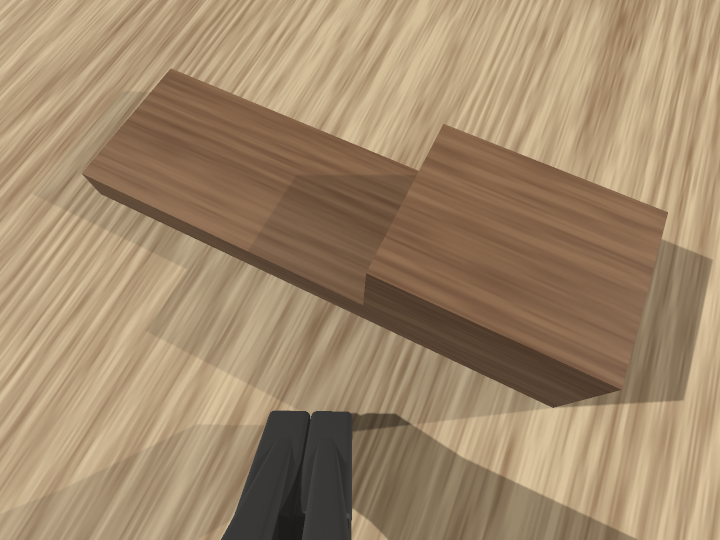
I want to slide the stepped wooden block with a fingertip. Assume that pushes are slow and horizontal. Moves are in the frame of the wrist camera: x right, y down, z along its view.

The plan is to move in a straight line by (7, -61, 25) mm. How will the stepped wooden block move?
It slides, and turns clockwise by about 25° (seen from above).

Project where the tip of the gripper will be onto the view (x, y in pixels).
(340, 216)

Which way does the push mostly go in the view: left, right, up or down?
up

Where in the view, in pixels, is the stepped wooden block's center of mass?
(407, 237)

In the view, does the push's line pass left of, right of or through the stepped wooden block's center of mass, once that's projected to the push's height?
Left of it
